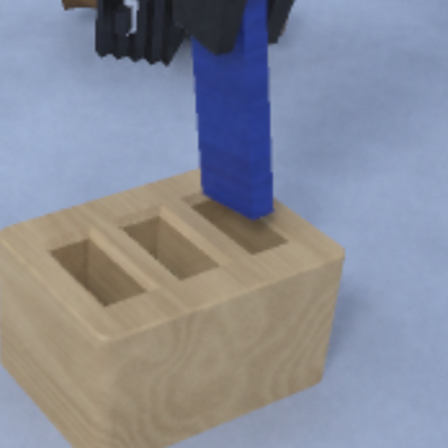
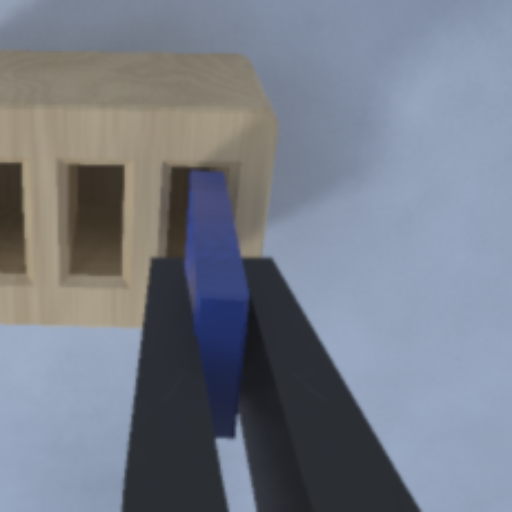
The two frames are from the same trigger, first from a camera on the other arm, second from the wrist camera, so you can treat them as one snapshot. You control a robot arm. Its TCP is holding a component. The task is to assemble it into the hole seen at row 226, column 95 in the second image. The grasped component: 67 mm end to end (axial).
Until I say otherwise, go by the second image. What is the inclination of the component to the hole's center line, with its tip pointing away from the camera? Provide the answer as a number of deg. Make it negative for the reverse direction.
9

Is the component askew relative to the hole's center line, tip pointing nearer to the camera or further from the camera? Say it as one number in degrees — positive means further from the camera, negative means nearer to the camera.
9

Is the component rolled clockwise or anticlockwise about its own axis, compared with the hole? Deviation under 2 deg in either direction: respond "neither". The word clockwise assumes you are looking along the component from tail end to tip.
neither

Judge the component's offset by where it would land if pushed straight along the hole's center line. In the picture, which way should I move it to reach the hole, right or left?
left

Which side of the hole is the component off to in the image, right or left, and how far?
Right, 22.5 mm

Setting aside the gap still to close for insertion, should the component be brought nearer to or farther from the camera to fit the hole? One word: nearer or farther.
farther

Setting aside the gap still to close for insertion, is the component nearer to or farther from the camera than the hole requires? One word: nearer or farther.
nearer

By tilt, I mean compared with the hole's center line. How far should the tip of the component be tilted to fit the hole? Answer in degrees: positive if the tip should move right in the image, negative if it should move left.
-3°

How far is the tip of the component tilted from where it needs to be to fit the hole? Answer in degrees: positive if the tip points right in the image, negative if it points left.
+3°
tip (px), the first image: [237, 204]
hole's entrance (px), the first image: [170, 240]
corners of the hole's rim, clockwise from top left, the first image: [121, 221], [160, 209], [222, 259], [182, 273]
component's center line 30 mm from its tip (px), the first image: [231, 92]
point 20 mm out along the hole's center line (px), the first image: [176, 169]
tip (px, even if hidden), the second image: [203, 220]
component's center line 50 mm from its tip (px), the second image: [212, 318]
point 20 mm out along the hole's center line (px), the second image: [91, 273]
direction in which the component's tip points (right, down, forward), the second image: [0.11, -0.37, 0.92]
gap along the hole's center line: 1.9 mm
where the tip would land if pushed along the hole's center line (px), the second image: [203, 216]
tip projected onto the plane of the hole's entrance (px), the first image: [236, 210]
